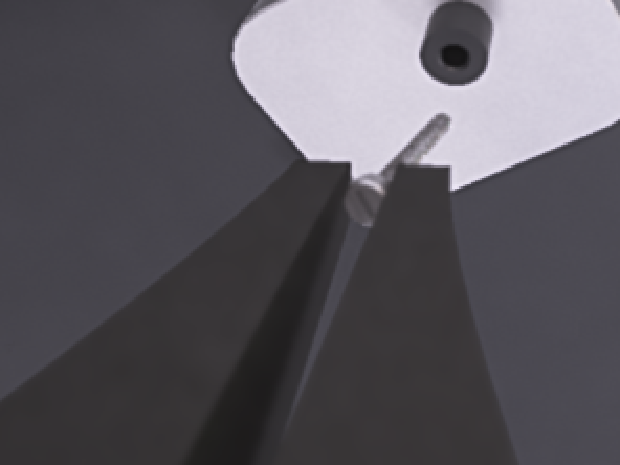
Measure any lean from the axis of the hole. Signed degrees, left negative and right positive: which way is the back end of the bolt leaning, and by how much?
-14.0°

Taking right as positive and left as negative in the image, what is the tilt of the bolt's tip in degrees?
14.0°

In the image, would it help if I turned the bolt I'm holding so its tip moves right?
No

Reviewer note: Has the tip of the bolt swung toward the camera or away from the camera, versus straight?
The tip has swung 13.8° away from the camera.

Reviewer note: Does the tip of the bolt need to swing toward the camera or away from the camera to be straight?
The tip needs to swing 13.8° toward the camera.

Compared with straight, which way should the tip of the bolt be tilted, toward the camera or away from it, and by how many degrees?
Toward the camera, 13.8°

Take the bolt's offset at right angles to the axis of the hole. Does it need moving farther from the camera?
No.

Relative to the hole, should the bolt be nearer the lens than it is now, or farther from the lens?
Nearer
